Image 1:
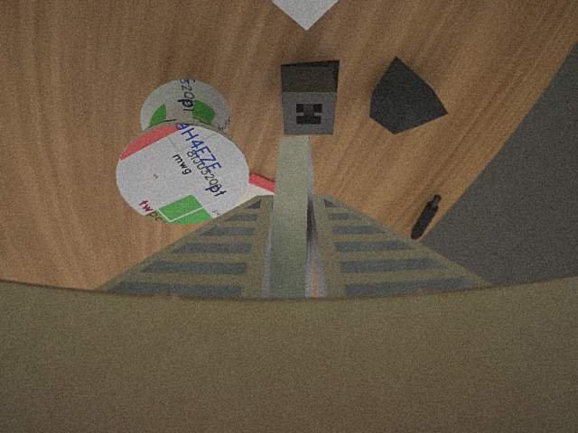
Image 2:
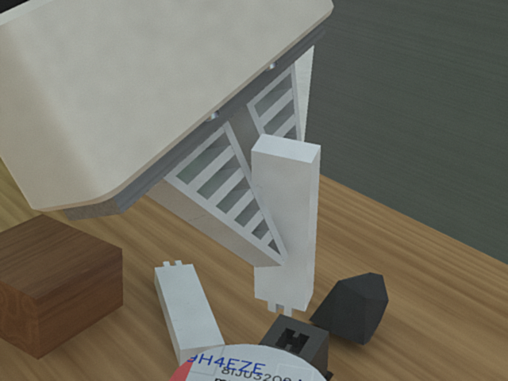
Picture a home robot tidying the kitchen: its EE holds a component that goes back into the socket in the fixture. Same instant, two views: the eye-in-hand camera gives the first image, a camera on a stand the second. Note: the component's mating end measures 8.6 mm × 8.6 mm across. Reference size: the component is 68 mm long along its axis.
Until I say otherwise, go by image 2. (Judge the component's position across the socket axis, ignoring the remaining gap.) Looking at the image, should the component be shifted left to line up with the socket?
No
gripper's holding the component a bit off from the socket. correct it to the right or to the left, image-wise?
to the right
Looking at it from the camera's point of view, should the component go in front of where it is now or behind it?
behind
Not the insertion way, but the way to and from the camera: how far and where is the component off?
4 mm too close to the camera
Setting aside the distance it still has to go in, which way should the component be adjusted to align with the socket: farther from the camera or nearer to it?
Farther
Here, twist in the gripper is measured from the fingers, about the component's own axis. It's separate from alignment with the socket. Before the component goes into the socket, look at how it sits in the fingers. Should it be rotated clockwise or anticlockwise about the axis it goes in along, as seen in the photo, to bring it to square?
It should be rotated clockwise.
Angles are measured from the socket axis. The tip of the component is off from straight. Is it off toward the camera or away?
away
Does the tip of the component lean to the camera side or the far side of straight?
It leans to the far side, by 4°.
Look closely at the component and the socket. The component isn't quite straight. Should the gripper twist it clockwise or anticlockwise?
clockwise
